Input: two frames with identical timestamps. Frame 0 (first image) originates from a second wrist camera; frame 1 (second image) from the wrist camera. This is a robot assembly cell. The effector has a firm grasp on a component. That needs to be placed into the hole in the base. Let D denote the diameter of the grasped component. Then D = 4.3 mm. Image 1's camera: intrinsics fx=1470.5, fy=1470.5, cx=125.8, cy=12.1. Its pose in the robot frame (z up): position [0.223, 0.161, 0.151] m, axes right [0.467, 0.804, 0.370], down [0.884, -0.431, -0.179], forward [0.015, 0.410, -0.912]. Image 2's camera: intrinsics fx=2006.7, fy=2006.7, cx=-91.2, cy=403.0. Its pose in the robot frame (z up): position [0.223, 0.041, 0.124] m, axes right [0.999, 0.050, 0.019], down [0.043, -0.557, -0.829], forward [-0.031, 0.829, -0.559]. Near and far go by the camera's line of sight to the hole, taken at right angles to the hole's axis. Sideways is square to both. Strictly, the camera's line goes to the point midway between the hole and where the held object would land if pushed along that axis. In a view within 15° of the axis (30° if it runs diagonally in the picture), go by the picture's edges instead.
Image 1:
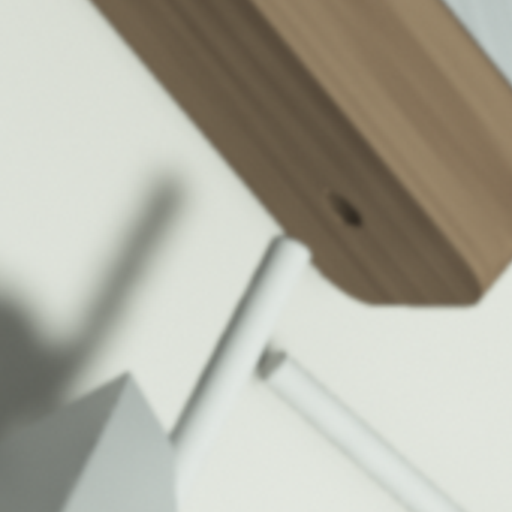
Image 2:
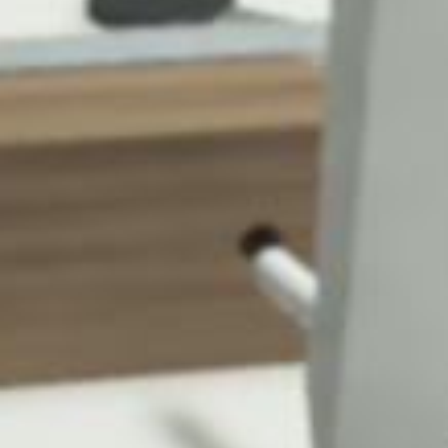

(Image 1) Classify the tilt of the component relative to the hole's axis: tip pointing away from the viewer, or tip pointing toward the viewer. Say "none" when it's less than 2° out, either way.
toward
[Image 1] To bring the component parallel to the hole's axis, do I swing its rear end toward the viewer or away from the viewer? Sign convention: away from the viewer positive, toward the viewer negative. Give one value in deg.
-6
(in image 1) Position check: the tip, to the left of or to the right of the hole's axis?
left
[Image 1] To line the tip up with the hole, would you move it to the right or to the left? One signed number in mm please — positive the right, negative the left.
+1.5
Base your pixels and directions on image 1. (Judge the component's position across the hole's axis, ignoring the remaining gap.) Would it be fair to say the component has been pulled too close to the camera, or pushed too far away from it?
pulled
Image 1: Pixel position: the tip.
(292, 244)
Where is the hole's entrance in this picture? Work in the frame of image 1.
(343, 210)
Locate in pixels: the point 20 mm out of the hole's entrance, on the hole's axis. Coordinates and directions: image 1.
(217, 348)
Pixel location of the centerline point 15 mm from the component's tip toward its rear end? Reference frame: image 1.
(223, 377)
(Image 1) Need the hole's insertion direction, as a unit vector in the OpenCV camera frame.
[0.67, -0.62, 0.40]
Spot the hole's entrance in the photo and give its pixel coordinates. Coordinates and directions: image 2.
(260, 244)
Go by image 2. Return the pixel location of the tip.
(266, 266)
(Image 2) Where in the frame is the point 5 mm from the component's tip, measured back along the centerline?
(294, 289)
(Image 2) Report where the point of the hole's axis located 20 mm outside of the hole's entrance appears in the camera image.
(325, 341)
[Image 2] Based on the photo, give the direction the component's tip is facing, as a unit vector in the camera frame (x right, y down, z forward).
[-0.44, -0.52, 0.74]
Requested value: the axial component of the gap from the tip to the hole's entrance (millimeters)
7.6
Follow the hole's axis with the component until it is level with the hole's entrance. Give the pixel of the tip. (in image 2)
(243, 231)
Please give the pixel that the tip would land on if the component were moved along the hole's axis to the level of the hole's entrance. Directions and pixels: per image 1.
(338, 194)
